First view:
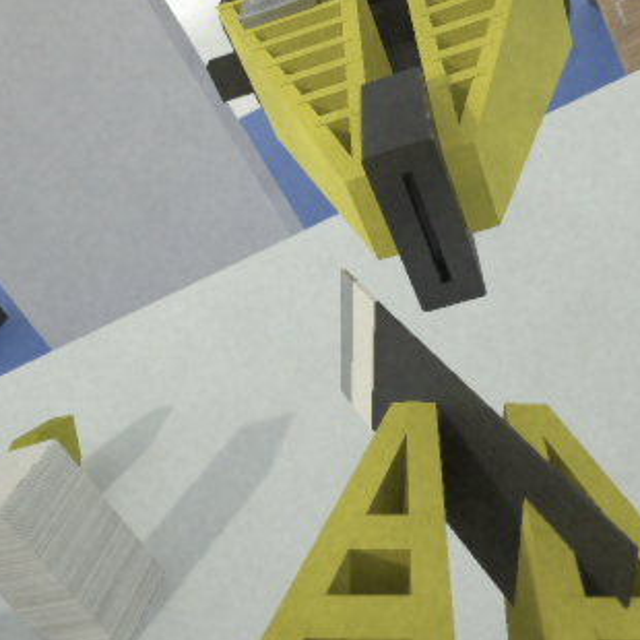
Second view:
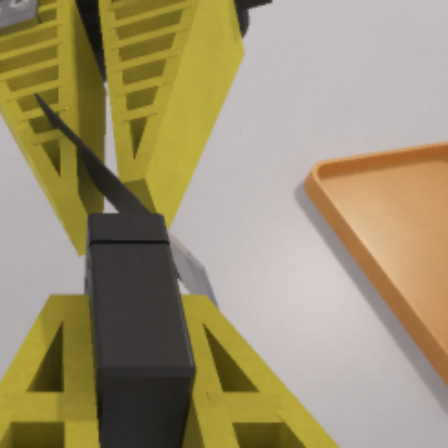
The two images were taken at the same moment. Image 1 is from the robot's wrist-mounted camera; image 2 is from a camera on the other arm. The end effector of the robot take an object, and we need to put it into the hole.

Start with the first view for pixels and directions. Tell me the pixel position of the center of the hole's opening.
(427, 231)

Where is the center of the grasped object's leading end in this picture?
(342, 331)

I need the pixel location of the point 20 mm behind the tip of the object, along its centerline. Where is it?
(413, 409)

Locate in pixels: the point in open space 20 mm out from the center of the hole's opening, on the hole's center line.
(442, 331)

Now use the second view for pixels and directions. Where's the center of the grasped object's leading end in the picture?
(213, 299)

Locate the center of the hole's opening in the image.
(119, 290)

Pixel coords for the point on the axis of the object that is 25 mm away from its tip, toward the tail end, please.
(125, 204)

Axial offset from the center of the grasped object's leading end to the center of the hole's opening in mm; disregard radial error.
5.8 mm

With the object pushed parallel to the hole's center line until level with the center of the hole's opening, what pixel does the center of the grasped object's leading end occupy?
(221, 329)

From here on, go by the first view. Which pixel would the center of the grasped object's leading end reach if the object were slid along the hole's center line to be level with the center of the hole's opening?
(343, 303)

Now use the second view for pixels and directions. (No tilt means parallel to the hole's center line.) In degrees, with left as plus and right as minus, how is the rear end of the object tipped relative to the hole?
+27°

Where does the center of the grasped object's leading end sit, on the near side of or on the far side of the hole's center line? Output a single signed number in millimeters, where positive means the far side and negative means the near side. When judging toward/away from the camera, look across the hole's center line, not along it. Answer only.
11.9

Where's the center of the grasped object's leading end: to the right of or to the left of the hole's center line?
right

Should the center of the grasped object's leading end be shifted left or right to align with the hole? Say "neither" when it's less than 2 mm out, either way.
left

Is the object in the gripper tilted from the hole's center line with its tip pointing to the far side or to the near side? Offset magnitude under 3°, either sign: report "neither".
far side

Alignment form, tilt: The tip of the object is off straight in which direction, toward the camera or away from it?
The tip is off straight by 9° away from the camera.

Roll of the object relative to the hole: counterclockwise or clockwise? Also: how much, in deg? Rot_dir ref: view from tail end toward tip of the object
clockwise, 23°

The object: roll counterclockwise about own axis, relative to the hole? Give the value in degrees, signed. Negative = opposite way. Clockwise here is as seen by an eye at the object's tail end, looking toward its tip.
-23

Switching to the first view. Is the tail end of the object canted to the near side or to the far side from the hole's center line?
near side

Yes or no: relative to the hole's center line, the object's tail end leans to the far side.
no
